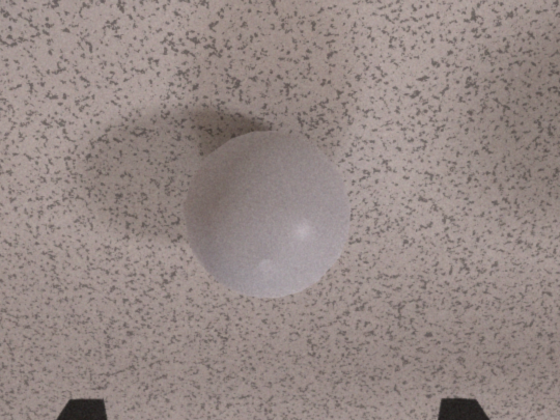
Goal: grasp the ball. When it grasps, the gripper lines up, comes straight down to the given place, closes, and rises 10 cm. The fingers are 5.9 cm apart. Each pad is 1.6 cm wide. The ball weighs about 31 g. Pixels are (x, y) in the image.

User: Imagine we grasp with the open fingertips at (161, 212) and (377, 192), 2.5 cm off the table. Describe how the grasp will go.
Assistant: It's held firmly, and lifts cleanly.
